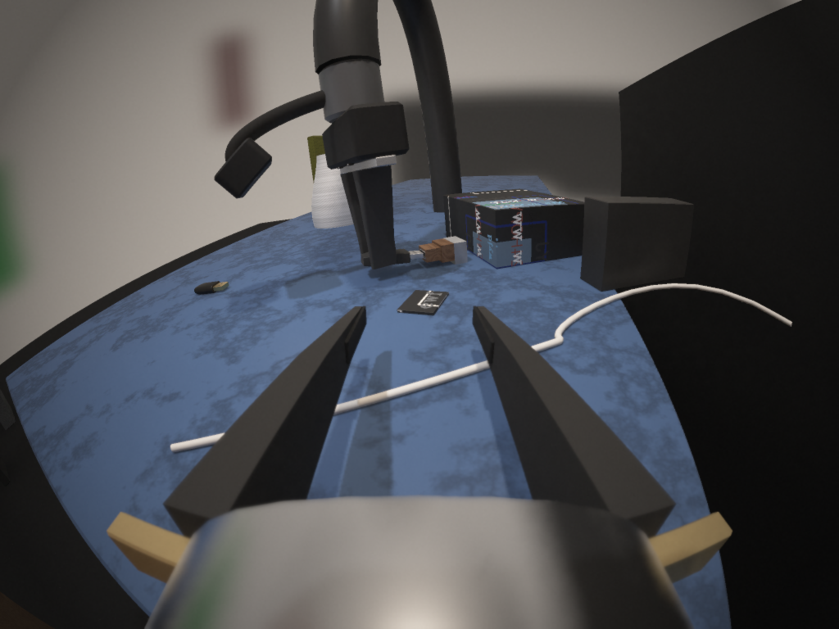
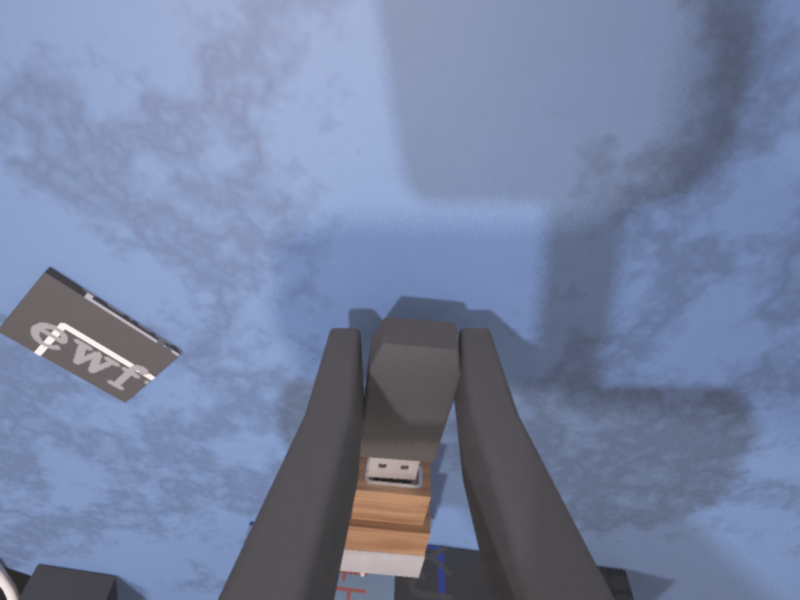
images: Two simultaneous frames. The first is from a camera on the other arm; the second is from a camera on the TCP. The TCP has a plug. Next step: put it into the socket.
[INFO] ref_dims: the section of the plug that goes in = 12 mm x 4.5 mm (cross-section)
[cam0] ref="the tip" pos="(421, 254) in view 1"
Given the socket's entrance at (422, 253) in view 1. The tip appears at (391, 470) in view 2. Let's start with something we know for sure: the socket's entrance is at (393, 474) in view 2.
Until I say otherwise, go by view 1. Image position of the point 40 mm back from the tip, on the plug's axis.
(374, 258)
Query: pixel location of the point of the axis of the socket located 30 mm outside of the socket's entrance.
(388, 260)
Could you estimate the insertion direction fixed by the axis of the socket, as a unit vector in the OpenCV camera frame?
[0.94, -0.22, 0.24]
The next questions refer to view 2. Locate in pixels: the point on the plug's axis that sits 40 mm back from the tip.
(413, 367)
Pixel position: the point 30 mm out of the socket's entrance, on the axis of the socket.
(410, 392)
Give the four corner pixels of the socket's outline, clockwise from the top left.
(369, 462), (419, 467), (419, 485), (368, 480)
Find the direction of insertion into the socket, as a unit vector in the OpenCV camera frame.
[-0.12, 0.78, 0.62]
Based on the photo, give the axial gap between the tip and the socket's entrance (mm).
1.6 mm
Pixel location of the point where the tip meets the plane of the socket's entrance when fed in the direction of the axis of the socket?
(390, 473)
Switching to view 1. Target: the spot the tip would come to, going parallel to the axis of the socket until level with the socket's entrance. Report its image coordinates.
(422, 253)
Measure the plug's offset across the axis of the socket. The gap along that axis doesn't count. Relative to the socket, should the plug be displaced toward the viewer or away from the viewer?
Away from the viewer
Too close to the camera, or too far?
Too close.
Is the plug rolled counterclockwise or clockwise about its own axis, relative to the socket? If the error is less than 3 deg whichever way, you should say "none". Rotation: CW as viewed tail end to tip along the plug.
none
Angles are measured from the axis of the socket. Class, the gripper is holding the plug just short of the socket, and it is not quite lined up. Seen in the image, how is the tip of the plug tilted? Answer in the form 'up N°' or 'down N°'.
down 5.1°
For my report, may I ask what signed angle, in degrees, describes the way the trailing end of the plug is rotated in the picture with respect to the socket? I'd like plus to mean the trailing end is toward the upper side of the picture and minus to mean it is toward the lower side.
+5.1°
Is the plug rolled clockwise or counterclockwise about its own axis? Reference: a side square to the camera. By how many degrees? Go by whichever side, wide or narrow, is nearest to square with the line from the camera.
Unclear from this view: somewhere between 22.0 deg clockwise and 11.0 deg counterclockwise. A closer look or another angle would help.
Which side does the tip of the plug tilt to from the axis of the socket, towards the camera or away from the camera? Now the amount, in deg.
away, 1.7 deg
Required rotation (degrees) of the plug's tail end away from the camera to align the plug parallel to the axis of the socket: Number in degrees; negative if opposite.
1.7
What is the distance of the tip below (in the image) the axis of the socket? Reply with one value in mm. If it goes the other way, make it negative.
0.2
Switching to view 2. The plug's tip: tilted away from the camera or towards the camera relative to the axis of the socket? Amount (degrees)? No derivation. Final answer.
away, 5.3 deg
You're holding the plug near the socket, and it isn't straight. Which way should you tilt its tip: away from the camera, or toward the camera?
toward
